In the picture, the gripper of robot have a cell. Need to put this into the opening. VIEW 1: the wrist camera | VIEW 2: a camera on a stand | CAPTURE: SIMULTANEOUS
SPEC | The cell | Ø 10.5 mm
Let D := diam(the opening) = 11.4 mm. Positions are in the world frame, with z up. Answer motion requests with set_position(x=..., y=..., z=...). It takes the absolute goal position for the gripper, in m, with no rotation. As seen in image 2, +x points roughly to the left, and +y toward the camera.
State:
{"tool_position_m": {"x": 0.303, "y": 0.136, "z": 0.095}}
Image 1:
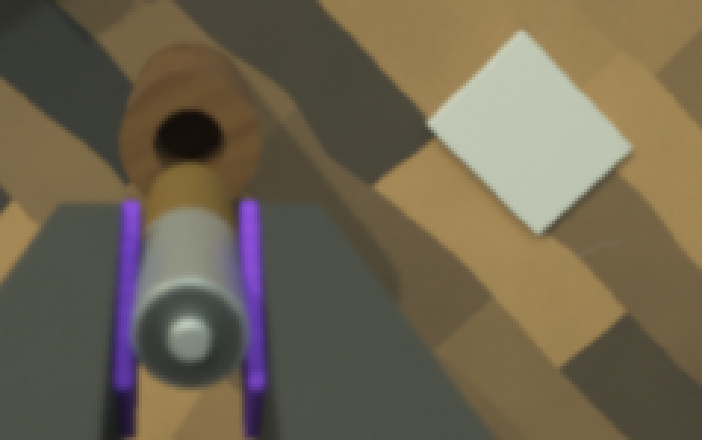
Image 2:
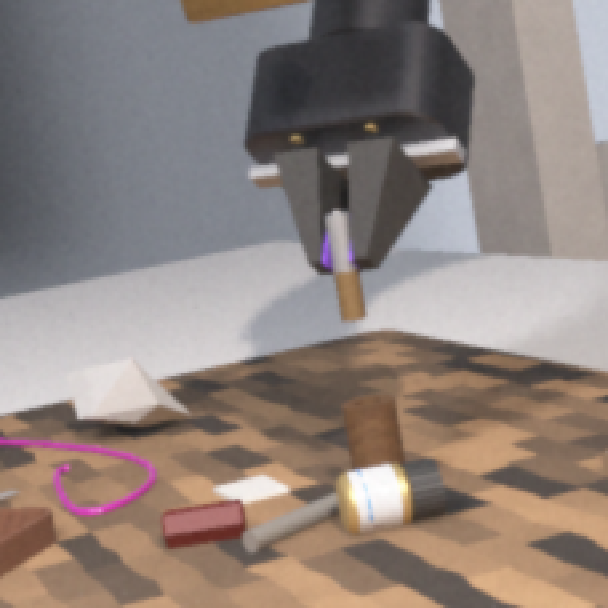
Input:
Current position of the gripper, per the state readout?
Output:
{"x": 0.303, "y": 0.136, "z": 0.095}
